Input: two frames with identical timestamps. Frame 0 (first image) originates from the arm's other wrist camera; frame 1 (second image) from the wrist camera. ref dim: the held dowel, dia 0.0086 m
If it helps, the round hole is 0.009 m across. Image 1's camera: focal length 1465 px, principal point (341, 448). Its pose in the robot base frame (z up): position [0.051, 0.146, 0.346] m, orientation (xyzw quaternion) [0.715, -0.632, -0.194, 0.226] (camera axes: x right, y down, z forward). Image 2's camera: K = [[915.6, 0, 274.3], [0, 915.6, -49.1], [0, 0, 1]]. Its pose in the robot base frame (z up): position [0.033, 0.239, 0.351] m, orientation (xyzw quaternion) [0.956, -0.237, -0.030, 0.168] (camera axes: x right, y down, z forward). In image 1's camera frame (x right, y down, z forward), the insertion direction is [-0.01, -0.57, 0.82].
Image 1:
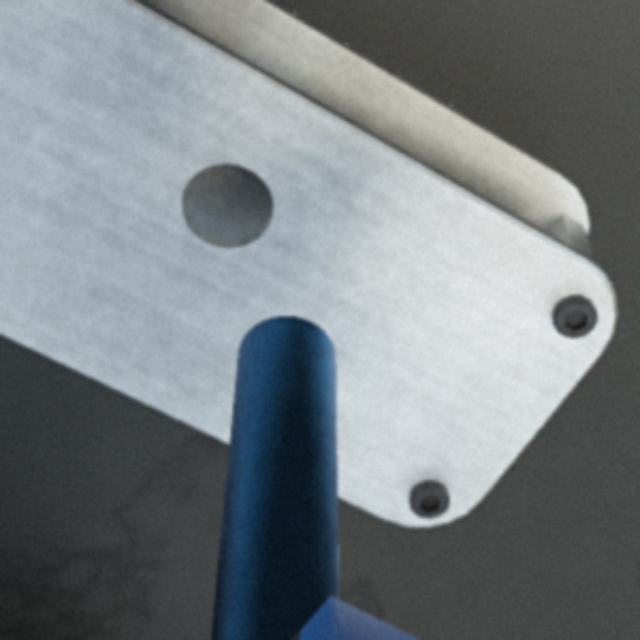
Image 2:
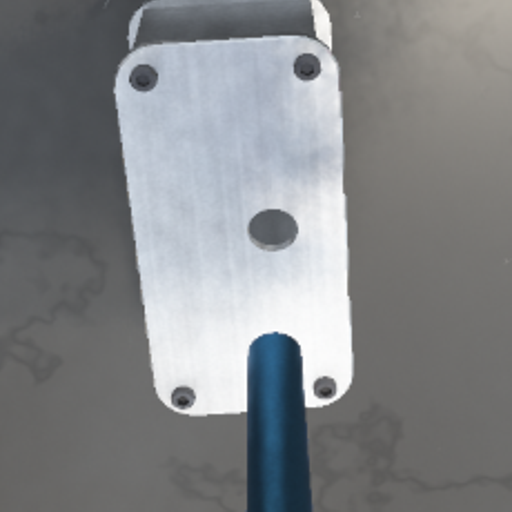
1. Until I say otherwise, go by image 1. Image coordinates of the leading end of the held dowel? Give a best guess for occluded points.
(287, 358)

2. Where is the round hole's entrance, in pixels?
(227, 206)

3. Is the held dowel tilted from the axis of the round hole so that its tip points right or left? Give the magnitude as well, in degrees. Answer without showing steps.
0°

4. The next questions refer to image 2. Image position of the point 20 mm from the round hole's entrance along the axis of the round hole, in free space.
(275, 309)

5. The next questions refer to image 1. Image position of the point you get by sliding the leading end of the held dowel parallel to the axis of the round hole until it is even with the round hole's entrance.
(291, 247)

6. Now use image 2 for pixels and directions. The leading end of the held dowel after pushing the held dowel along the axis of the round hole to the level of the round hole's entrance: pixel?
(272, 265)

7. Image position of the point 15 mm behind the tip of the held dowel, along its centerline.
(277, 432)

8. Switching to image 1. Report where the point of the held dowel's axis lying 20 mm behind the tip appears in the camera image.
(281, 495)

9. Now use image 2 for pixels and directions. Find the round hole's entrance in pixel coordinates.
(272, 230)

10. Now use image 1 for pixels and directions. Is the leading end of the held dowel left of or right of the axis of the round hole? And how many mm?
7 mm right

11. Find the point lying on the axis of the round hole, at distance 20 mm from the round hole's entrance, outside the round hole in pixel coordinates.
(214, 307)

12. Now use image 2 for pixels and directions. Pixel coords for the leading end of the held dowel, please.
(274, 353)

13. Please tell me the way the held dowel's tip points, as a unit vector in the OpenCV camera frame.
[-0.02, -0.34, 0.94]

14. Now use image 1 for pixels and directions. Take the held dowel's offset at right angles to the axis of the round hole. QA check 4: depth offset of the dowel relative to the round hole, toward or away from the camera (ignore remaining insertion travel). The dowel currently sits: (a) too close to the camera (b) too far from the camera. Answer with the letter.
b

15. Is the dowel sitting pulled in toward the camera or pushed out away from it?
Pushed out away from the camera, 4 mm.

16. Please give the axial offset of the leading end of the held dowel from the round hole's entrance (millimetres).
21

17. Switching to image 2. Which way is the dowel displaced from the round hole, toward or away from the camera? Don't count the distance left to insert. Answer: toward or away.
away

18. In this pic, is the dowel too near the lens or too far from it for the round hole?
Too far
